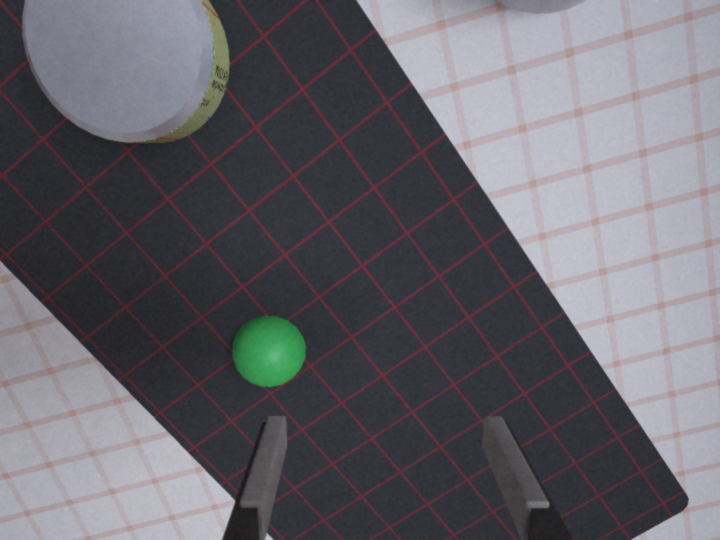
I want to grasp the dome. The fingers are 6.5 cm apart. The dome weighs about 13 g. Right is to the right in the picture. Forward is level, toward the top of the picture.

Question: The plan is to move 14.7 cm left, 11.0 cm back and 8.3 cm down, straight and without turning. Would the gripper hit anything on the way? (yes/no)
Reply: no
